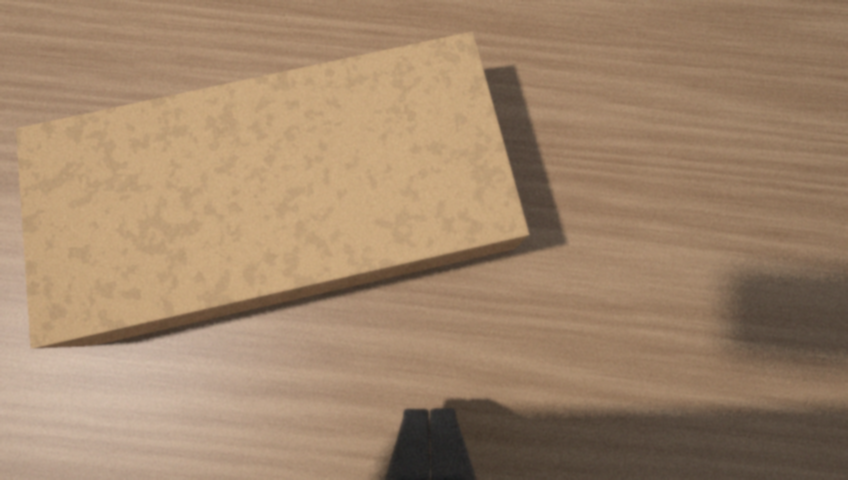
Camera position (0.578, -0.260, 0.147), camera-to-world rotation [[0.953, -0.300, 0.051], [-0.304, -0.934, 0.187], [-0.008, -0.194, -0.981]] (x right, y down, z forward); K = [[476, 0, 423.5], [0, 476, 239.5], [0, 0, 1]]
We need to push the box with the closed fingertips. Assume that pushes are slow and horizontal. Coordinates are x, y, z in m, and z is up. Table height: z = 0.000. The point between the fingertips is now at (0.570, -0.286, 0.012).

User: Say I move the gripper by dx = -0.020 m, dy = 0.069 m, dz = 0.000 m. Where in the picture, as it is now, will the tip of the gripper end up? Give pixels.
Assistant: (293, 220)

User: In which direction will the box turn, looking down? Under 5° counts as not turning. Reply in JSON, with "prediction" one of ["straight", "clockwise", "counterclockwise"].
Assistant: {"prediction": "straight"}

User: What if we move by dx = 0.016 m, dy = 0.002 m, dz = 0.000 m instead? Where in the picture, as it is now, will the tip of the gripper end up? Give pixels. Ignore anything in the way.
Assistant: (483, 411)
